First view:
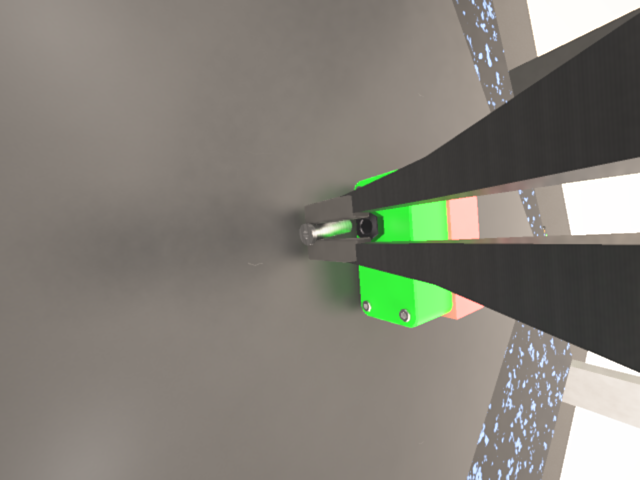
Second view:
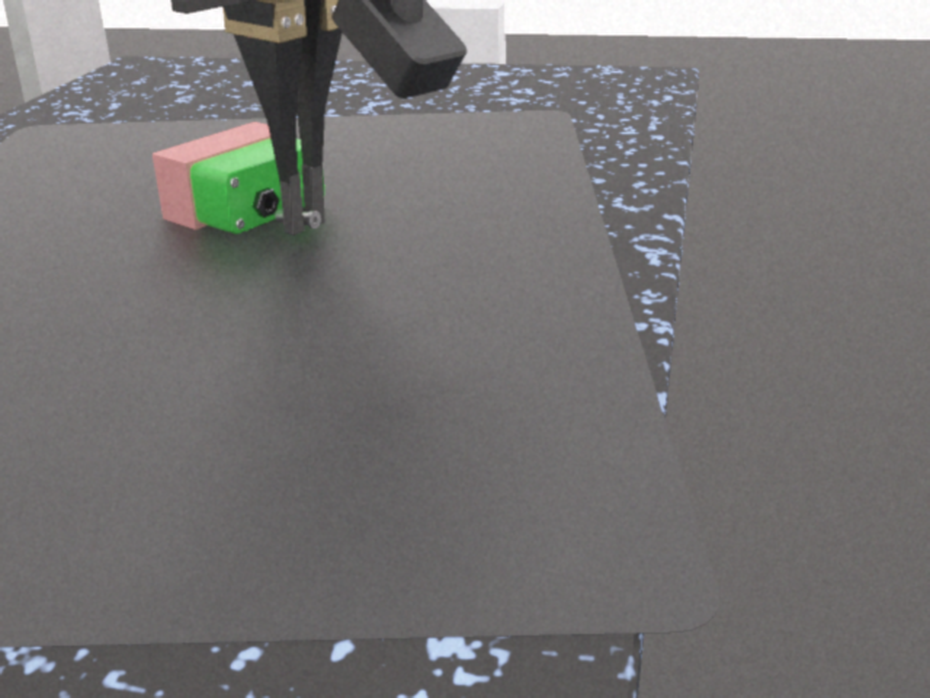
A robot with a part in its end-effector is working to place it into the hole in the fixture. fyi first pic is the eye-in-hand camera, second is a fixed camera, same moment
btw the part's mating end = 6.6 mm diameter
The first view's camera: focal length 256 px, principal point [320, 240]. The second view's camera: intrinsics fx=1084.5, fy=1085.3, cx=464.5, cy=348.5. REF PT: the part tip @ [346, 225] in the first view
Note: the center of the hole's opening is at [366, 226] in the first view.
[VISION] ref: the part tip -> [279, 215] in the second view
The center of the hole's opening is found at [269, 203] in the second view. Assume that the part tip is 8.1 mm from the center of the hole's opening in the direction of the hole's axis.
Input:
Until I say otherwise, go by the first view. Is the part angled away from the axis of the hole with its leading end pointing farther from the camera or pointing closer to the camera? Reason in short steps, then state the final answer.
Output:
Leading end at [346, 225]
20 mm back along its center line: [313, 232]
If it were straight, that would be at [310, 226]
The difference has a component of 2.2 px closer to the camera
At about 1.32 px/mm, that's 2.2 / 1.32 = 1.7 mm
Its back end leans asin(1.7 / 20) = 5° that way, so its leading end points farther from the camera
Final answer: Farther
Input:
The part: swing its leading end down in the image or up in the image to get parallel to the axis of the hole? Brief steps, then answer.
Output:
Leading end at [346, 225]
20 mm back along its center line: [313, 232]
If it were straight, that would be at [310, 226]
The difference has a component of 6.4 px down in the image
At about 2.38 px/mm, that's 6.4 / 2.38 = 2.7 mm
Its back end leans asin(2.7 / 20) = 8° that way, so its leading end points up in the image
Final answer: Down
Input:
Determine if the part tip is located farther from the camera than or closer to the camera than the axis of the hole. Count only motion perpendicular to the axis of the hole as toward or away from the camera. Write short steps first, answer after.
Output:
The first view: leading end at [346, 225], hole at [366, 226]
The second view: leading end at [279, 215], hole at [269, 203]
Let g be the gap along the axis, d the offset away from the first view's camera, and s the offset downward in the first view
s ≈ -0.7 mm
In the first view it looks 8.9 mm out along the axis: 0.7 g + 0.72 d = 8.9
In the second view it looks 4.4 mm across the axis (down is positive): 0.9 d - 0.44 s = 4.4
Solving: g = 8.0 mm, d = 4.5 mm
Final answer: Farther
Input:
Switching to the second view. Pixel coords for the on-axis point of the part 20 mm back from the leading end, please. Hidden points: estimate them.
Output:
[308, 219]
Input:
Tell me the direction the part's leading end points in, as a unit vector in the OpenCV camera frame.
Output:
[-0.85, -0.15, 0.50]
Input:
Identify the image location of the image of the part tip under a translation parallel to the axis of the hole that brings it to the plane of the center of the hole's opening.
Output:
[268, 212]
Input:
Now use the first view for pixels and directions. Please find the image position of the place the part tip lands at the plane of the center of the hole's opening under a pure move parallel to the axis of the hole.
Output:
[359, 225]
